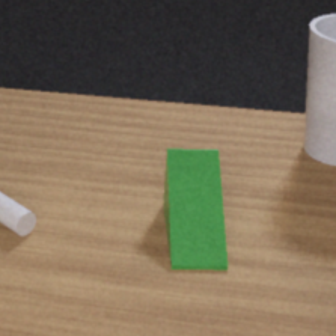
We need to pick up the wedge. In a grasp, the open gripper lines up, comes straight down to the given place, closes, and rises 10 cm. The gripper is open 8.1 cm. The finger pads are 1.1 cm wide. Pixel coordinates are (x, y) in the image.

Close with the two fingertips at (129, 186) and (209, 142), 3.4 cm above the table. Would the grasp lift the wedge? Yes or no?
No
